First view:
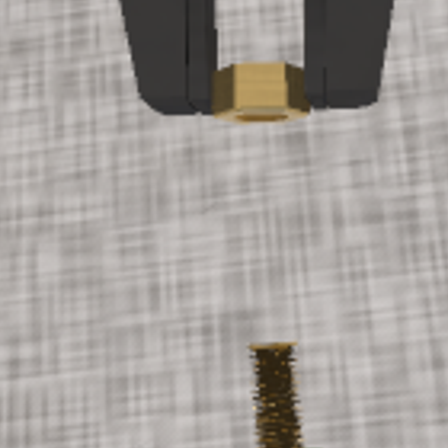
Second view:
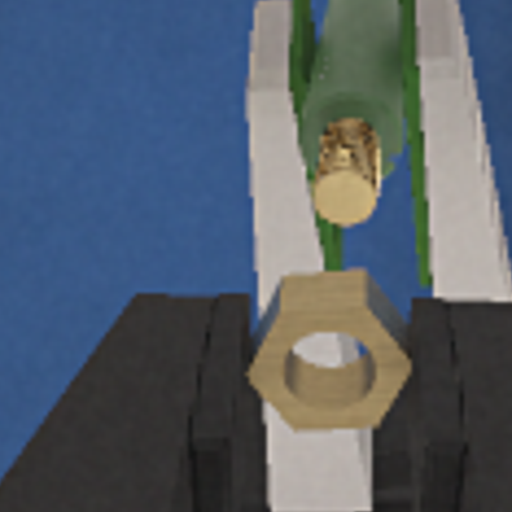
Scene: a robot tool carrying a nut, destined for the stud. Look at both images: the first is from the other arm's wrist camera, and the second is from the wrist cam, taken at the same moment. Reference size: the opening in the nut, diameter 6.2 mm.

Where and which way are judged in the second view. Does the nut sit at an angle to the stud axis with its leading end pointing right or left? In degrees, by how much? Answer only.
left, 3°
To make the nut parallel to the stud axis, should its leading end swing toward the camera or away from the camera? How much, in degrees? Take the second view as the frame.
toward, 1°
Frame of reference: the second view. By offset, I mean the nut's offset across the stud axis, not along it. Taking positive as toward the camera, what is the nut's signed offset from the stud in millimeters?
+2.6 mm
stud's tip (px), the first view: [272, 343]
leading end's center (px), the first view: [261, 117]
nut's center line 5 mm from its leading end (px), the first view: [260, 72]
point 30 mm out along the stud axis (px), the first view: [253, 72]
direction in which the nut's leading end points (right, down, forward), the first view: [0.02, 1.00, 0.10]
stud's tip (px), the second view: [344, 198]
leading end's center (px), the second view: [330, 329]
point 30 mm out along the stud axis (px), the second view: [321, 399]
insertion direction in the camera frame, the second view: [0.07, -0.49, 0.87]
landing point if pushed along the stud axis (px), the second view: [348, 172]
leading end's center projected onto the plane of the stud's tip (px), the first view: [277, 342]
